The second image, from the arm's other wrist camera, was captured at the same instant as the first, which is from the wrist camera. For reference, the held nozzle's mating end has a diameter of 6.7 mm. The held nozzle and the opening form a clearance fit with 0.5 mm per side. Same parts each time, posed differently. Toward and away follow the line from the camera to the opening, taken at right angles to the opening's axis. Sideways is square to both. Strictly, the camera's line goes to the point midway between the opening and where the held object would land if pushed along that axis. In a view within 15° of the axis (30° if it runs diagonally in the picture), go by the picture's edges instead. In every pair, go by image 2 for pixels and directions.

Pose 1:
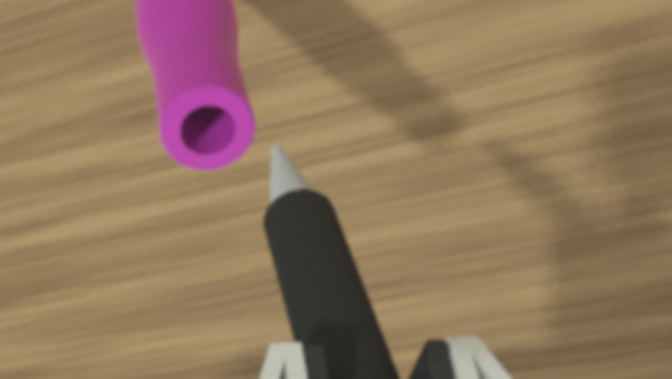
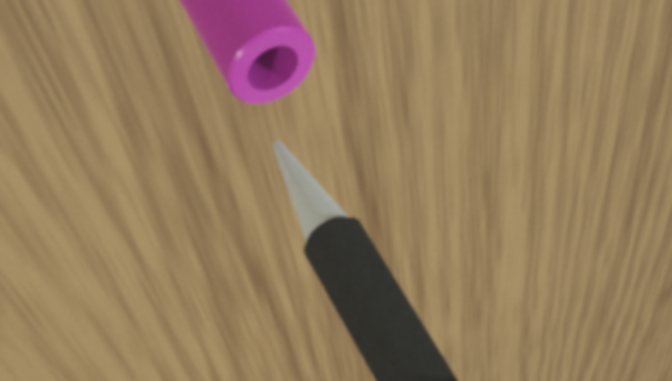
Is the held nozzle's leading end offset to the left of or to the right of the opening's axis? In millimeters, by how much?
Left, 4.8 mm
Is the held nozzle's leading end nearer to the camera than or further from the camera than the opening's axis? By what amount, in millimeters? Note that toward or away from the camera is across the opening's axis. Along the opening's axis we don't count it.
Further, 6.9 mm
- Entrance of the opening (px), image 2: [273, 68]
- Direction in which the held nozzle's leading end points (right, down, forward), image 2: [-0.43, -0.80, 0.42]

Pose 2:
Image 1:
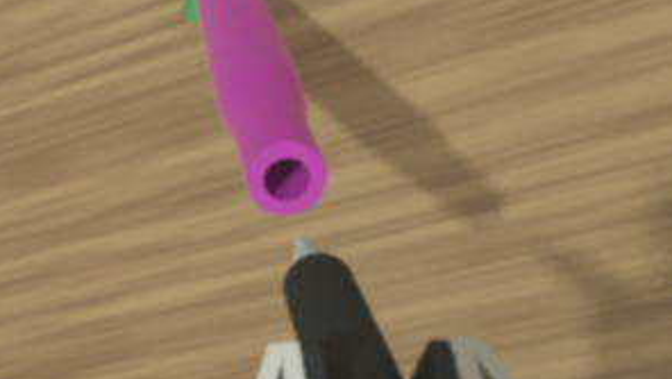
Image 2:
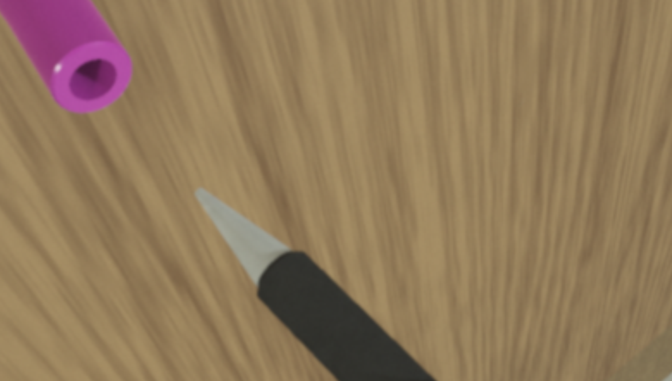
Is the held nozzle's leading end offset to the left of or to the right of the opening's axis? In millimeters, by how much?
Right, 3.7 mm
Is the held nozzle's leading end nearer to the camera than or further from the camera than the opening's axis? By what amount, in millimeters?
0.0 mm
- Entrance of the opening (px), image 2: [93, 80]
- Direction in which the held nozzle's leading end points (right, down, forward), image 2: [-0.66, -0.67, 0.35]

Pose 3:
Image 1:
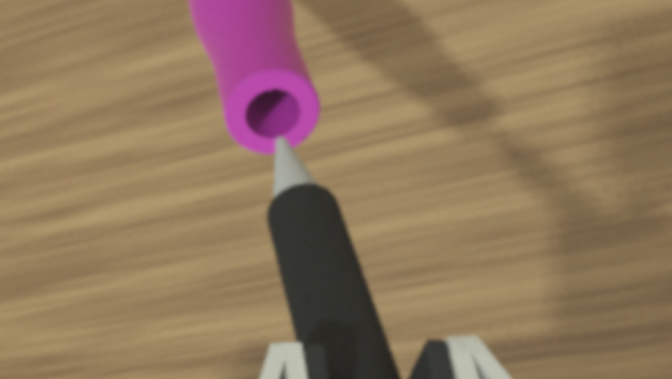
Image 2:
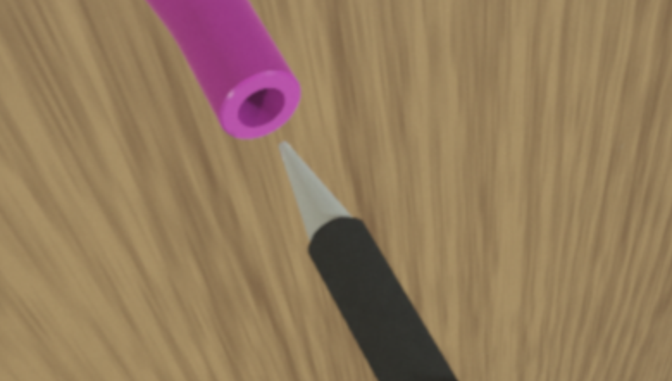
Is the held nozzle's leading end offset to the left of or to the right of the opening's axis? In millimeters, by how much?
0.0 mm
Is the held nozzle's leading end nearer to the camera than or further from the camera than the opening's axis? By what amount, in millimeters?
0.0 mm
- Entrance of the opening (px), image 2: [261, 107]
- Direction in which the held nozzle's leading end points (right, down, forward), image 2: [-0.41, -0.80, 0.44]

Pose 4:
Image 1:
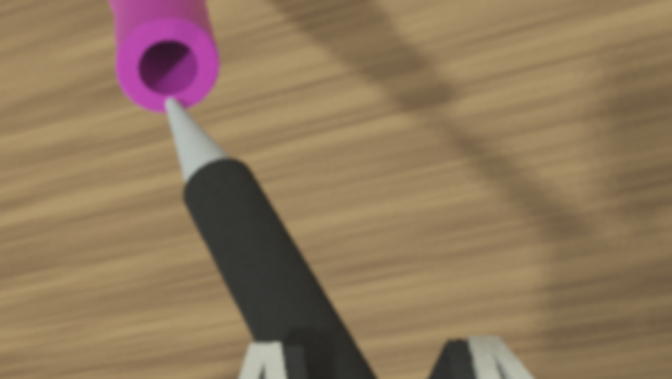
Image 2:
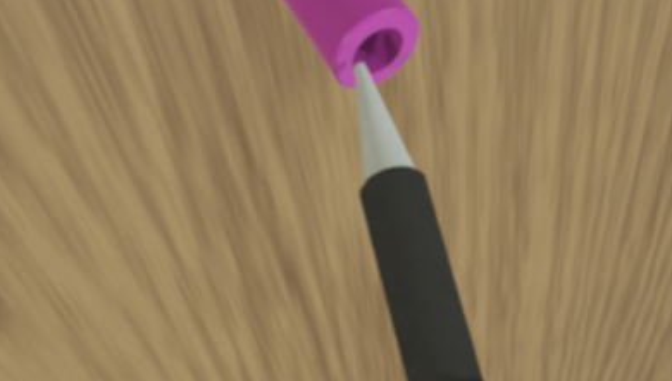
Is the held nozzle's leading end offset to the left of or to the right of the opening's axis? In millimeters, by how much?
Left, 2.9 mm
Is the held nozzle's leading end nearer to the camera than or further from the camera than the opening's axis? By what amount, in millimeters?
Nearer, 2.5 mm
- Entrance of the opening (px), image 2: [377, 51]
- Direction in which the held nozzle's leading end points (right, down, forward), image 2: [-0.21, -0.94, 0.27]

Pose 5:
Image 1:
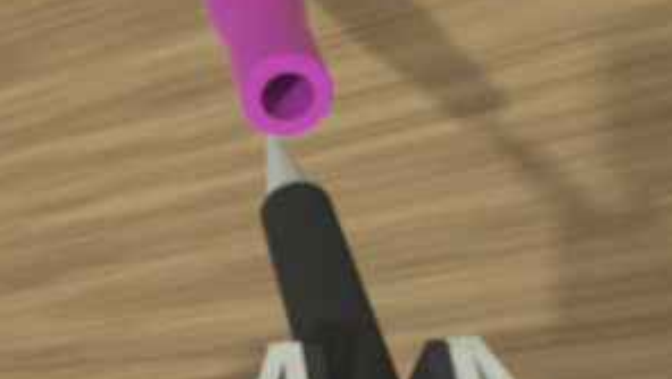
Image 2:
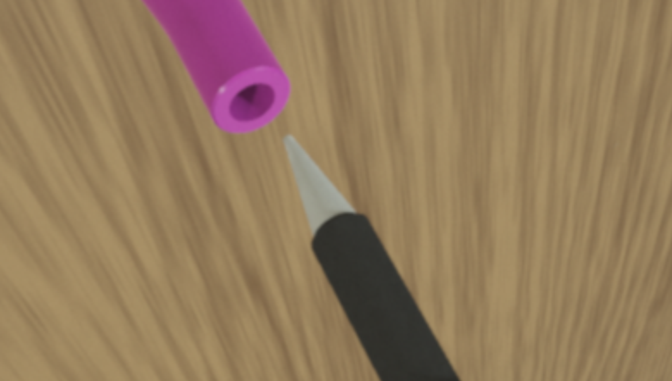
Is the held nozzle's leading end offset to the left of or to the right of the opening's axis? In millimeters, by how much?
Right, 1.9 mm
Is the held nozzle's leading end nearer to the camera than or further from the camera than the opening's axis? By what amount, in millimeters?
Nearer, 3.2 mm
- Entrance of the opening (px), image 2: [252, 102]
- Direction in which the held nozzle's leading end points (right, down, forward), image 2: [-0.40, -0.81, 0.43]
